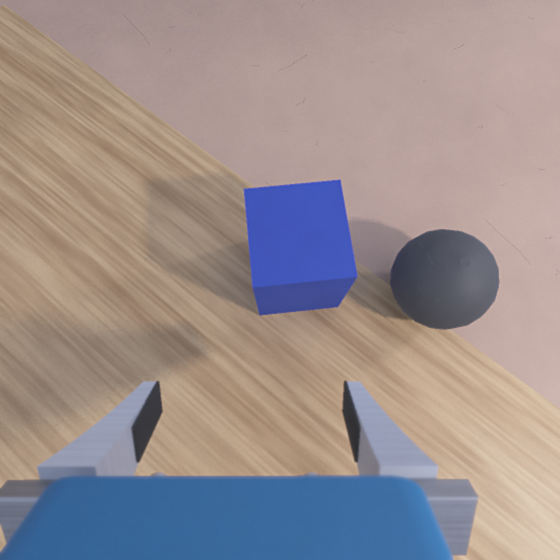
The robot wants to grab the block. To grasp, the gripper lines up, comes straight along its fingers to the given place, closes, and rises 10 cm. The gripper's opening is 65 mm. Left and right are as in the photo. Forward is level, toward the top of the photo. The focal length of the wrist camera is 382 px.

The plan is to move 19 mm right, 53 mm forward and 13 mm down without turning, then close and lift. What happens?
It's held firmly, and lifts cleanly.

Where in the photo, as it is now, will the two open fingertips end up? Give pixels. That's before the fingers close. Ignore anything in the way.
(224, 268) and (375, 268)
